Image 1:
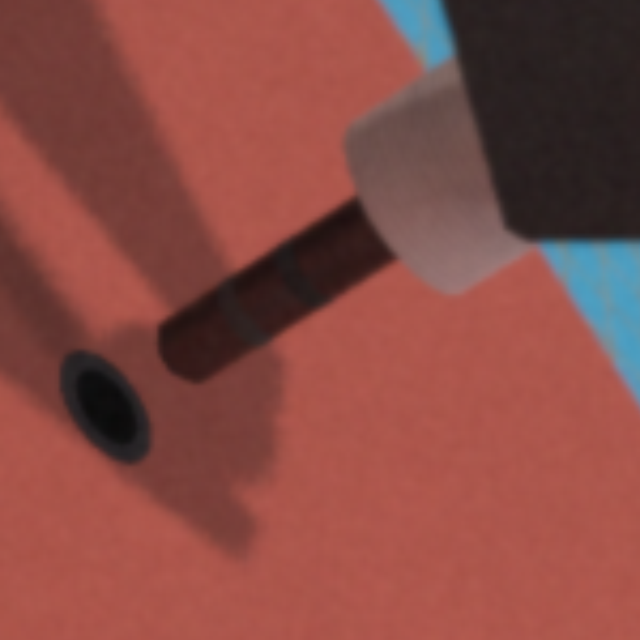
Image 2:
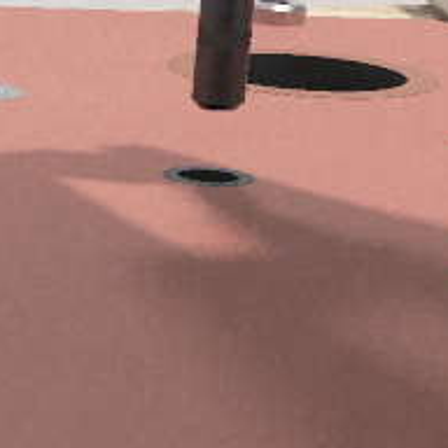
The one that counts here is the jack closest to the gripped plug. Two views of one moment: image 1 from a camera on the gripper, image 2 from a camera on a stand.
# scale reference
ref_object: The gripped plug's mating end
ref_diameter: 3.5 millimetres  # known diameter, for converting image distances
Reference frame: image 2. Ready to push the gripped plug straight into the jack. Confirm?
Yes. It's lined up and straight, so push it straight in.
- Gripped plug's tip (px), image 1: (175,356)
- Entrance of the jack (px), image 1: (106,407)
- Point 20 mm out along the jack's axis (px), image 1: (436,195)
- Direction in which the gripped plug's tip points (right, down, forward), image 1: [-0.81, 0.46, 0.35]
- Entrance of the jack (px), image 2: (208,176)
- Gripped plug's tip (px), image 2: (217,107)
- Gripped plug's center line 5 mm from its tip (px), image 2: (224,31)
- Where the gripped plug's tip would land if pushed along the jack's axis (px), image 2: (210,177)
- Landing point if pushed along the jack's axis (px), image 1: (102,403)

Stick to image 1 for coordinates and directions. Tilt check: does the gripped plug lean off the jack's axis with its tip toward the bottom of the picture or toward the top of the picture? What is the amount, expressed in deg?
0 degrees
